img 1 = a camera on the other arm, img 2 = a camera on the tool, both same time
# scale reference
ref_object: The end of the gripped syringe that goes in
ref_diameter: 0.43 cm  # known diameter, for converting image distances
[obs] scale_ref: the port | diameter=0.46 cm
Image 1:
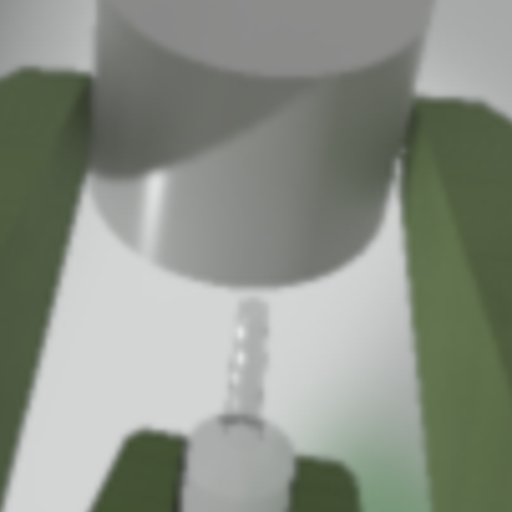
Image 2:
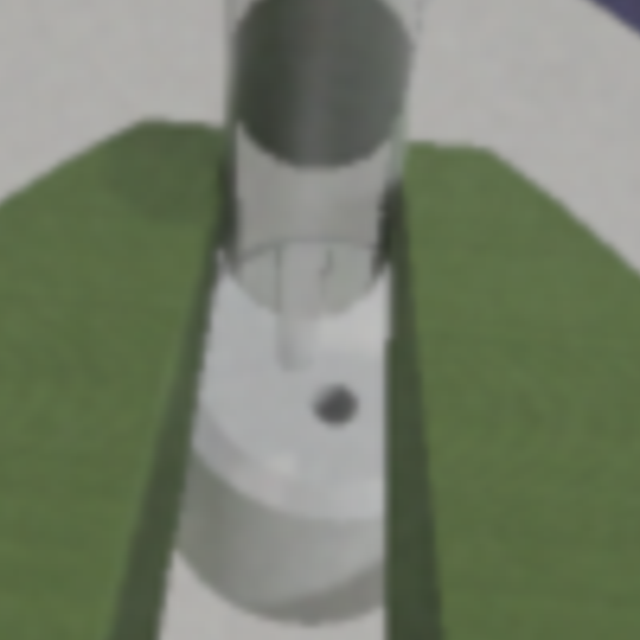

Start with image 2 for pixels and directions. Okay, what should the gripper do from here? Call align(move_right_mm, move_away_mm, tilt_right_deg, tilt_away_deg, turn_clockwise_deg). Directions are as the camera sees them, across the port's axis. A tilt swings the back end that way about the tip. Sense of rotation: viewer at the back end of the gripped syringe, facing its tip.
align(4.5, 1.5, 2, 7, 0)
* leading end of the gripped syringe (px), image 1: (253, 307)
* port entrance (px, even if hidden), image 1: (221, 226)
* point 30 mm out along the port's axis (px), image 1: (196, 410)
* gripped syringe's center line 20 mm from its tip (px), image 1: (240, 441)
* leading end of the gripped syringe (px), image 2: (295, 355)
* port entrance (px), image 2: (334, 404)
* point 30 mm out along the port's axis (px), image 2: (375, 232)
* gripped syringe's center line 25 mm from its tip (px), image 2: (306, 228)
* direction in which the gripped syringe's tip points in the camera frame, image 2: [0.03, 0.50, 0.86]
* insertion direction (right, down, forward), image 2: [-0.04, 0.59, 0.81]
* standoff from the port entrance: 10 mm
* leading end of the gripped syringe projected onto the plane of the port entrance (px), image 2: (285, 407)
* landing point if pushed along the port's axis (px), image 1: (264, 240)

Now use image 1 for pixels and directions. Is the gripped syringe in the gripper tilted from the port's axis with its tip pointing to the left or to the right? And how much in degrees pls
3 deg left

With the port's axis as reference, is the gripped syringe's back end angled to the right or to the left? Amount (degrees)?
3 deg right

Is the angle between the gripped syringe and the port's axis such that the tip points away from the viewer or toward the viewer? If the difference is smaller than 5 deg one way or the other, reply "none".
away
